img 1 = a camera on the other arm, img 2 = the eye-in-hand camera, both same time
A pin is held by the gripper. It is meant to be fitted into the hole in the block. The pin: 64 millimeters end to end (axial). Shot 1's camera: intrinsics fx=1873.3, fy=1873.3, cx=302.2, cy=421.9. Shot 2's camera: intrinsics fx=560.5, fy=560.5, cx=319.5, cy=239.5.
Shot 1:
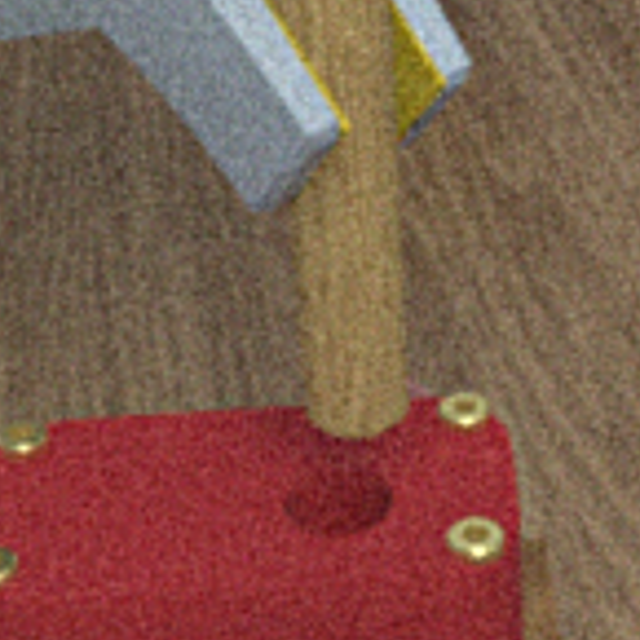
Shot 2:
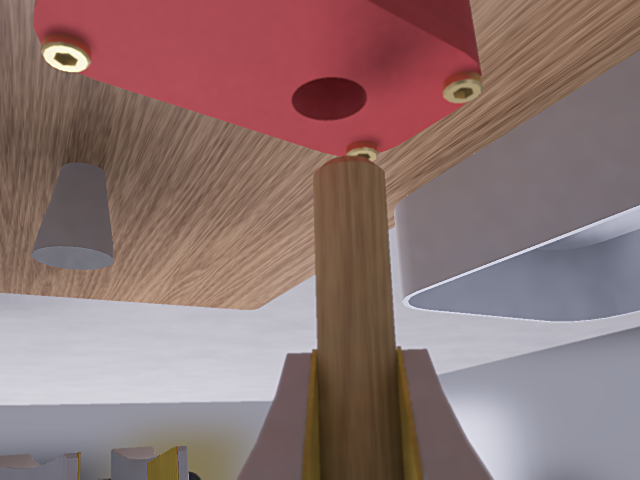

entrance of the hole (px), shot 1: (338,502)
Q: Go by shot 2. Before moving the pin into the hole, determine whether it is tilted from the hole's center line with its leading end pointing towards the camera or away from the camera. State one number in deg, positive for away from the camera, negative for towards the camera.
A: -3
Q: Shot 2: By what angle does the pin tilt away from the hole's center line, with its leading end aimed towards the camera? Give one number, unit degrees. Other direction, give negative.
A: 3
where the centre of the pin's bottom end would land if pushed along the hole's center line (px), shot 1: (365,499)
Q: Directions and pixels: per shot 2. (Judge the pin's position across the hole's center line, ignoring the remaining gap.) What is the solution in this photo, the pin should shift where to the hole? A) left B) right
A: A
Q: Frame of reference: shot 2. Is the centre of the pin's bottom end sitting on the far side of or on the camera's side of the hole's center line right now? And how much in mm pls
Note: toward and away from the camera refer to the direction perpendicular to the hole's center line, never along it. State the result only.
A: far side, 1.9 mm
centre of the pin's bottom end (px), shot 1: (358,417)
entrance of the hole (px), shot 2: (329,100)
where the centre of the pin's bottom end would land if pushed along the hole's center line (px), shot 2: (344,105)
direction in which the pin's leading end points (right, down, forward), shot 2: [-0.03, -0.96, 0.29]
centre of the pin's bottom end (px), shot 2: (348,165)
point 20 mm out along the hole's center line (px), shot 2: (334,206)
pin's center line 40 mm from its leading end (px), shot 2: (359,414)
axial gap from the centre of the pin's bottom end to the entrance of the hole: 11.9 mm
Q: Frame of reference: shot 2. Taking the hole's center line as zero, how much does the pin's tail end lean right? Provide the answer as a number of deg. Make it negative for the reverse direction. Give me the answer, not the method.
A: -1
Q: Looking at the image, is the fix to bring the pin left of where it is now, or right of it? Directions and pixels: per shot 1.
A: The fix is to bring it left.
